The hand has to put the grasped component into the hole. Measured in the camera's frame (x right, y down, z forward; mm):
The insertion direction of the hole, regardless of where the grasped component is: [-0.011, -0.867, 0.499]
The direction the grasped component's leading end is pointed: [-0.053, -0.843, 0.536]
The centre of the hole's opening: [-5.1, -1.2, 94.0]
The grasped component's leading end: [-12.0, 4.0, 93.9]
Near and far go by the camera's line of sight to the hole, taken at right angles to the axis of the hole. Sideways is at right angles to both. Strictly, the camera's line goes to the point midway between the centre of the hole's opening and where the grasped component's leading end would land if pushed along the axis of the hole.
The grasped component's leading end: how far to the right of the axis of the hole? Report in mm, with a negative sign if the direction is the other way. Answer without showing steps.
-7
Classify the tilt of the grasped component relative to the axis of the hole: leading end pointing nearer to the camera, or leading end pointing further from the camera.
Further
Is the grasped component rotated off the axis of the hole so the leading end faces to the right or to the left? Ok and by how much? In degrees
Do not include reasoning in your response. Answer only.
Left, 2 degrees
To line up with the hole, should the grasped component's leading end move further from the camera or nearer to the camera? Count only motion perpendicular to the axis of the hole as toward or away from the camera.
Nearer
